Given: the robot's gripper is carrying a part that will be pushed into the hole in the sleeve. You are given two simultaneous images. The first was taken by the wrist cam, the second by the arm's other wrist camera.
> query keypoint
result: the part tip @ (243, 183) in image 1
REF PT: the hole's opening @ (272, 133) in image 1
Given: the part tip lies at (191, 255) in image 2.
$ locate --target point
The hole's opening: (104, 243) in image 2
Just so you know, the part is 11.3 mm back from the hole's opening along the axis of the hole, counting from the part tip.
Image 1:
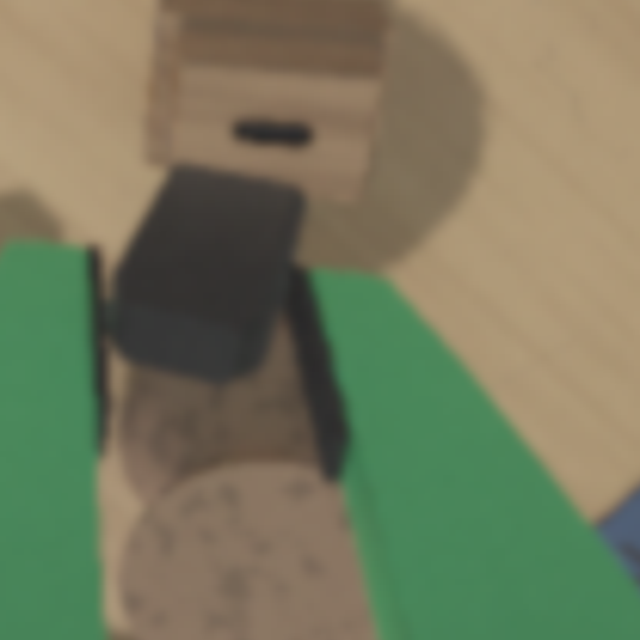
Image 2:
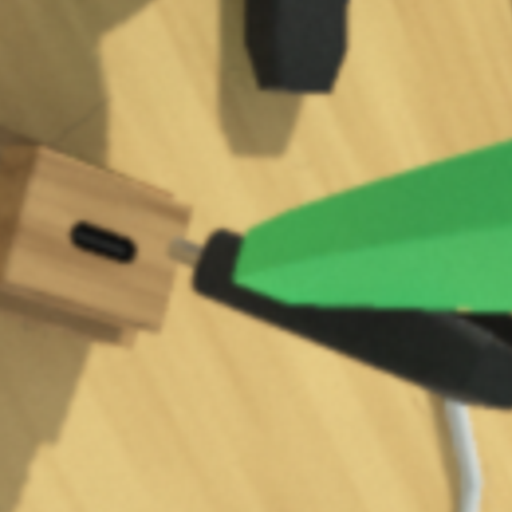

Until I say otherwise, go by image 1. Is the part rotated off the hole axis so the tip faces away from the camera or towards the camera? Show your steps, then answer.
Tip at (243, 183)
30 mm back along its center line: (198, 291)
If it were straight, that would be at (268, 358)
The difference has a component of 67.1 px towards the camera
At about 10.0 px/mm, that's 67.1 / 10.0 = 6.7 mm
Its rear end leans asin(6.7 / 30) = 13° that way, so its tip points away from the camera
Final answer: Away

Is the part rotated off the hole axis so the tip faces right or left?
Right

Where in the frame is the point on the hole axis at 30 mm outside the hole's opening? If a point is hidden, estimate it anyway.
(301, 287)

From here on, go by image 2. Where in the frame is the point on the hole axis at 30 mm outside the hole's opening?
(271, 253)

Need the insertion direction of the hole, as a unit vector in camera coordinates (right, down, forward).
[-0.68, -0.07, 0.73]

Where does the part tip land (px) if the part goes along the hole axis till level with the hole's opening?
(133, 251)

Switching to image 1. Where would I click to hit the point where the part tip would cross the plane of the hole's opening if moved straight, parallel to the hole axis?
(235, 131)

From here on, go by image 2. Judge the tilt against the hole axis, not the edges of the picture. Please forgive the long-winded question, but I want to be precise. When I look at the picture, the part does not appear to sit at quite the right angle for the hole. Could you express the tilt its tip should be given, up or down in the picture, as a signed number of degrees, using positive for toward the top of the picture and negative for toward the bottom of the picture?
-13°

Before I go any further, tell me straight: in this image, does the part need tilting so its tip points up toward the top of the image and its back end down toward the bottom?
No
